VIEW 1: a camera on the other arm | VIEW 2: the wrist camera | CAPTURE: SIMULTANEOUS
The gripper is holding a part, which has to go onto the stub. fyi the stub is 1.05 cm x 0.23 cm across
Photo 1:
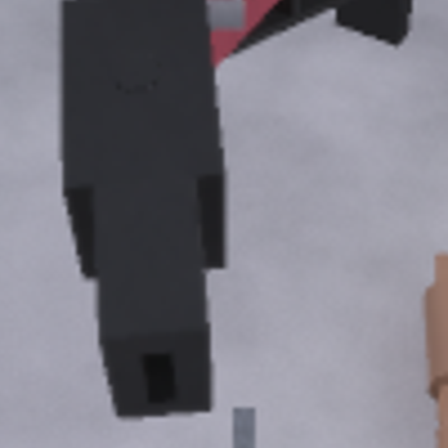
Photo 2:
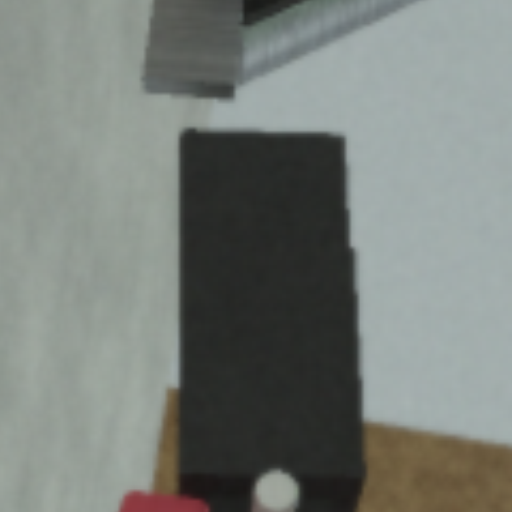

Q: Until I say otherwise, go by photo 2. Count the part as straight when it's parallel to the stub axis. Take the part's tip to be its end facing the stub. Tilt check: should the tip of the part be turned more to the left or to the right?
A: right
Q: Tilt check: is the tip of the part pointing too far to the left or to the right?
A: left
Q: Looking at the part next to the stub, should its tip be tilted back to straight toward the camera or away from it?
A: Its tip should be tilted back away from the camera.
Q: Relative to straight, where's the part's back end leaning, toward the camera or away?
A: It's leaning away from the camera.
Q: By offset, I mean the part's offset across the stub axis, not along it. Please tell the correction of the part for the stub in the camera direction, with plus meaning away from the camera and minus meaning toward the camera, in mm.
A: -8.3 mm
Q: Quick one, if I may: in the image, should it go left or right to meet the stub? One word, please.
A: left
